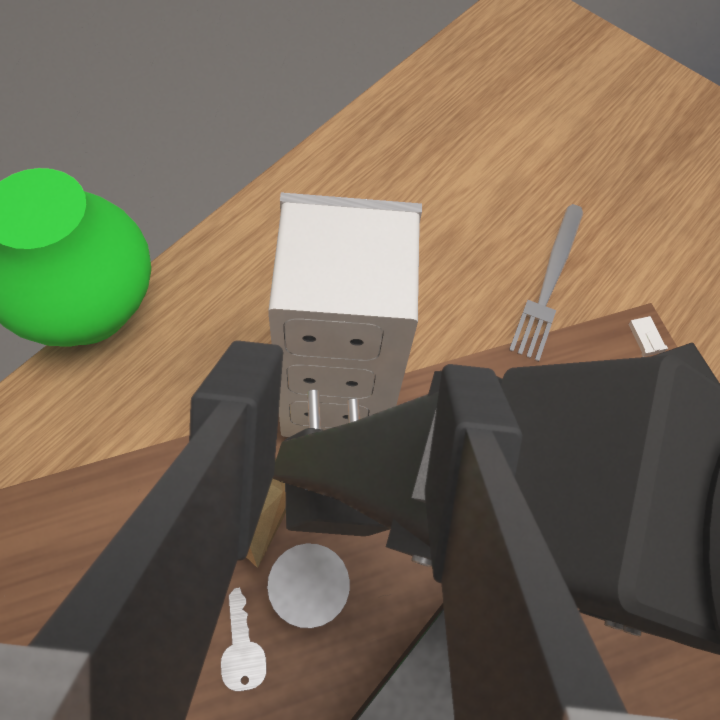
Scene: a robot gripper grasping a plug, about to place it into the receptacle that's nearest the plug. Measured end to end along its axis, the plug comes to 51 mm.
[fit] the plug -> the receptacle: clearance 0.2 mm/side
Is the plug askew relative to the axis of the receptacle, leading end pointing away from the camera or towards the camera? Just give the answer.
towards
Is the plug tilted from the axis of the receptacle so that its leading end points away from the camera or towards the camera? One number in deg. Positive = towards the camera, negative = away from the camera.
3
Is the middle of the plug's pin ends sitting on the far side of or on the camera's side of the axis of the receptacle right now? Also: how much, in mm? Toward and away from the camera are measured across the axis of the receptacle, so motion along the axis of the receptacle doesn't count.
far side, 1 mm
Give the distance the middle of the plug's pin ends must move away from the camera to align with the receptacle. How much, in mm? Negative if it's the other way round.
-1
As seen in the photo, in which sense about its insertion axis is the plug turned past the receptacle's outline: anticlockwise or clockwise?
clockwise
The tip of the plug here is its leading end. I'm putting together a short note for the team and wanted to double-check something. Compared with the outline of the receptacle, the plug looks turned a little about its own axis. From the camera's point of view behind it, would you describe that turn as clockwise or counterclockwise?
Clockwise
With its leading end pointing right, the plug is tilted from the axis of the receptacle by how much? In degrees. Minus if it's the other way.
-7
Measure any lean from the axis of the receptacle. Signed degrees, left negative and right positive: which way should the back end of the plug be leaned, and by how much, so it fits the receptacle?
-7°
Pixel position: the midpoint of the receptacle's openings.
(333, 340)
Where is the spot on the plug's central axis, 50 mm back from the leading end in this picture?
(340, 525)
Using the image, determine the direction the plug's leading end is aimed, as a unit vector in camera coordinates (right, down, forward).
[-0.07, -0.91, 0.41]
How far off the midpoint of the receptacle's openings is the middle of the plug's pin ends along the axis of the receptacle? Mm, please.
24 mm
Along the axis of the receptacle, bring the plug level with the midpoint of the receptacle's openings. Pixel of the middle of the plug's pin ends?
(337, 341)
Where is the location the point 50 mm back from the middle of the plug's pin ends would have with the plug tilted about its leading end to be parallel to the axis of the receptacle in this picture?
(323, 524)
